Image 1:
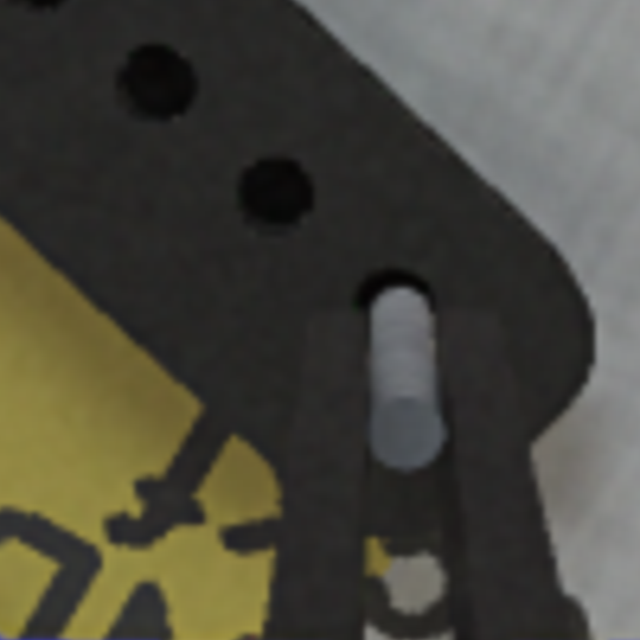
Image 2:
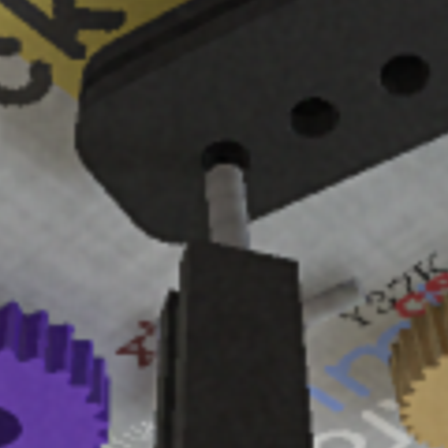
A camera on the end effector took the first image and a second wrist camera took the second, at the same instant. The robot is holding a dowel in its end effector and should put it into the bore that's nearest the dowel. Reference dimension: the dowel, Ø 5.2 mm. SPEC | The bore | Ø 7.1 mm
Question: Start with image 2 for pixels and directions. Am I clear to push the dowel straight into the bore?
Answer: Yes. It's lined up and straight, so guide it straight in.
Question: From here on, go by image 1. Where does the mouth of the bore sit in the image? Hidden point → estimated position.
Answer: [393, 307]
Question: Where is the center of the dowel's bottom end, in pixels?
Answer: [400, 317]
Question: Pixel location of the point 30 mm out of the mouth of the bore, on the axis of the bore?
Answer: [395, 409]
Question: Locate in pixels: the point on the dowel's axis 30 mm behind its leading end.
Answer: [405, 424]
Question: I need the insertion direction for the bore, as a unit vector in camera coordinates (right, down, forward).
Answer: [0.00, -0.13, 0.99]
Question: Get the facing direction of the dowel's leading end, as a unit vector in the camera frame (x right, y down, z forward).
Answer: [0.00, -0.13, 0.99]
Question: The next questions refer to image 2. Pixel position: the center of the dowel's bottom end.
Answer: [224, 178]
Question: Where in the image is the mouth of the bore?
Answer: [225, 160]
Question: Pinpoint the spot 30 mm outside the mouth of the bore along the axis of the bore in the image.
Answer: [239, 313]
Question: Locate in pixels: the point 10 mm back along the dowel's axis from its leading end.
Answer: [229, 225]
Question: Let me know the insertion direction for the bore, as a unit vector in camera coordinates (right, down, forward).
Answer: [-0.04, -0.68, 0.74]
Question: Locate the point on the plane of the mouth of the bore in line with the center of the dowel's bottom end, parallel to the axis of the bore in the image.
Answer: [223, 163]
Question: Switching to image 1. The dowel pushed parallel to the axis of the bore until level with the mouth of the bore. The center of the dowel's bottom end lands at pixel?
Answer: [400, 308]
